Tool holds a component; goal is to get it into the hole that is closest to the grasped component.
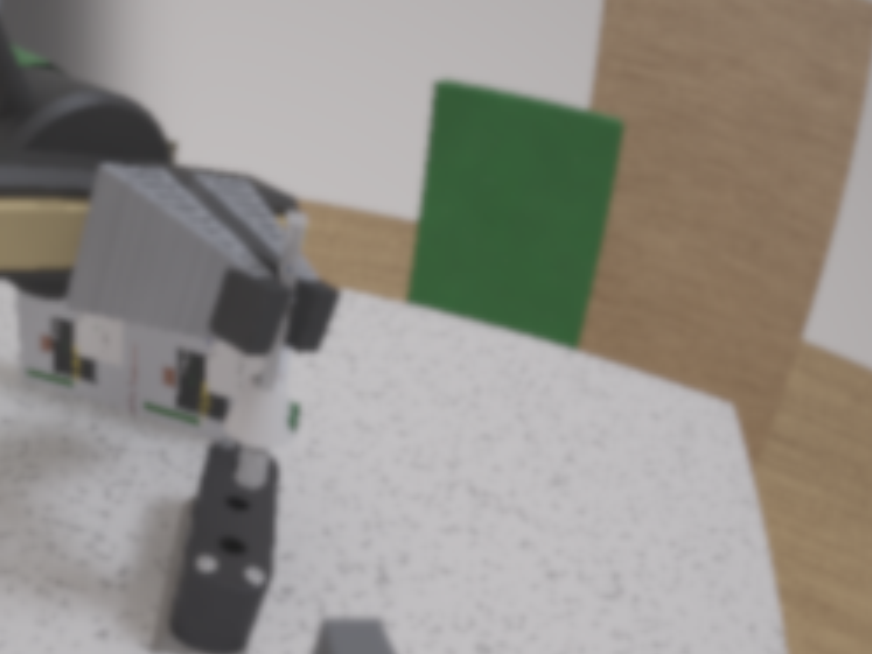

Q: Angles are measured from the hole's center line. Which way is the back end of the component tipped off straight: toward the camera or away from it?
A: The back end is tipped toward the camera.
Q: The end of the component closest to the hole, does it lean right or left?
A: It leans right.
